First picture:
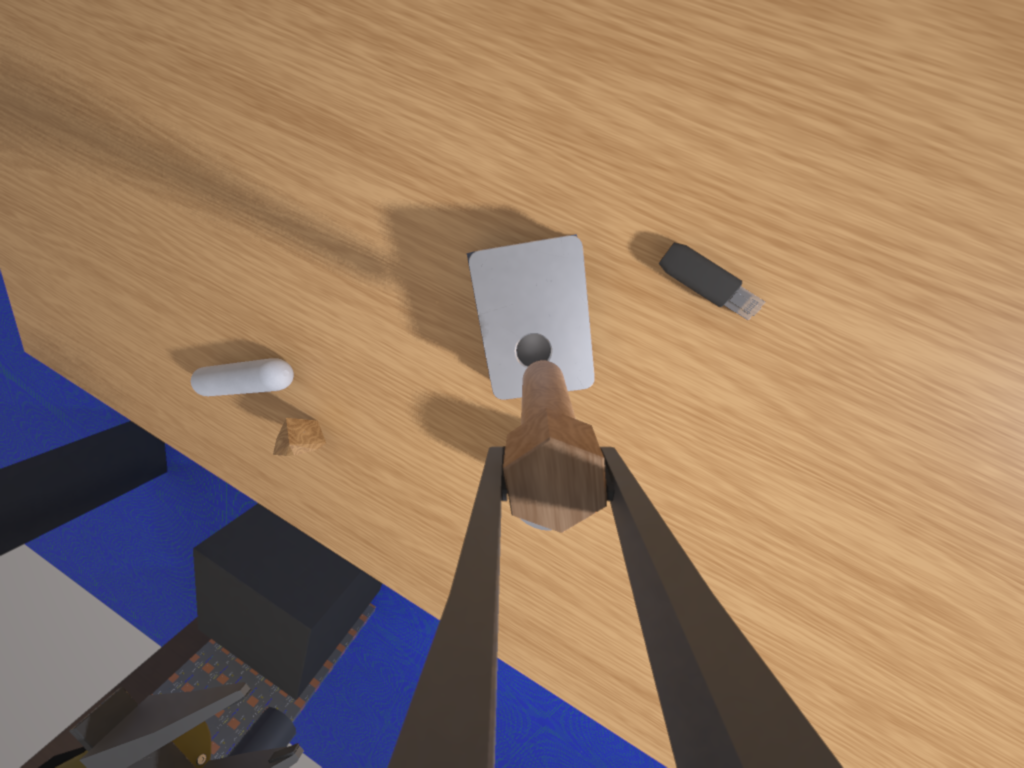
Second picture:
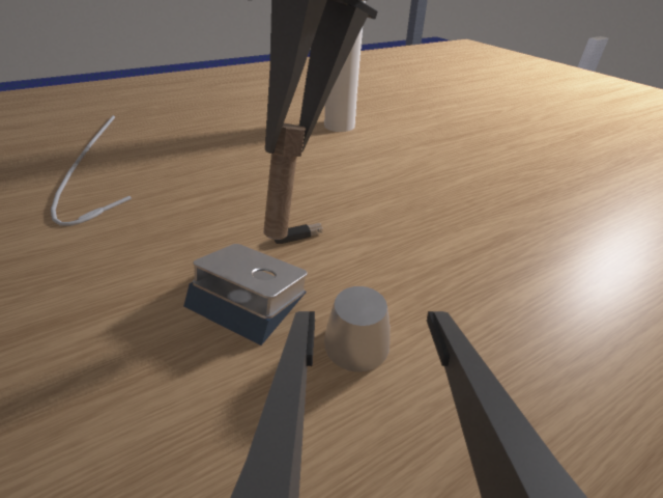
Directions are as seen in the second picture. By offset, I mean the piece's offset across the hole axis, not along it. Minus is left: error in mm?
5.8 mm
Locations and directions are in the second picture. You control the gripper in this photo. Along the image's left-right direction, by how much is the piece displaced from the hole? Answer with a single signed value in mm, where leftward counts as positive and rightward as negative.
-5.8 mm
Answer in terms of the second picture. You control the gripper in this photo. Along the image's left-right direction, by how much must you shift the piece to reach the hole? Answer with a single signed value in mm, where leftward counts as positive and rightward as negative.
+5.8 mm
